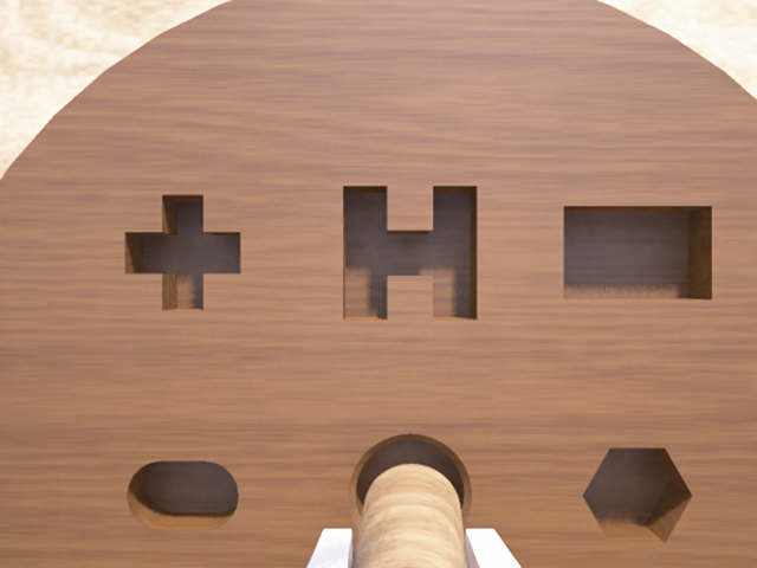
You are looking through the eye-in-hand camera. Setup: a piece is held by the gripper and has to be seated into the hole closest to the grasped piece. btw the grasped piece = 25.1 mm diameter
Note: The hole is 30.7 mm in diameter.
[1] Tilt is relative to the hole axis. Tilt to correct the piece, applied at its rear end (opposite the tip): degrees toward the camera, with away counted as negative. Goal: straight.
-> 4°
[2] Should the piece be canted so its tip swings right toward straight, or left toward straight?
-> Left
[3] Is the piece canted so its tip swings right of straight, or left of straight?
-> Right
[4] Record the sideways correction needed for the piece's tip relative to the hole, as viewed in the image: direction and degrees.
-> Left, 4°
